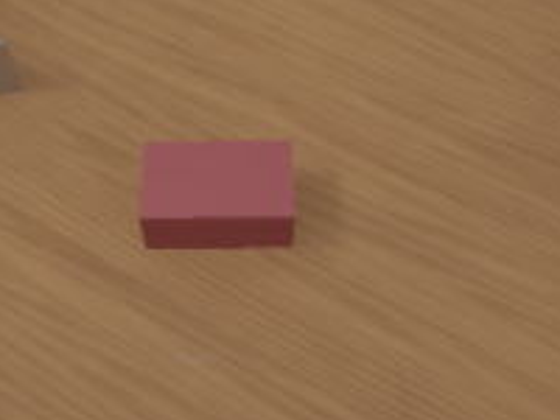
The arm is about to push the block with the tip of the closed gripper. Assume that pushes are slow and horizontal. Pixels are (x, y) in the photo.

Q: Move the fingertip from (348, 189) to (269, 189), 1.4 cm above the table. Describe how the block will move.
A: It slides along with almost no turn.
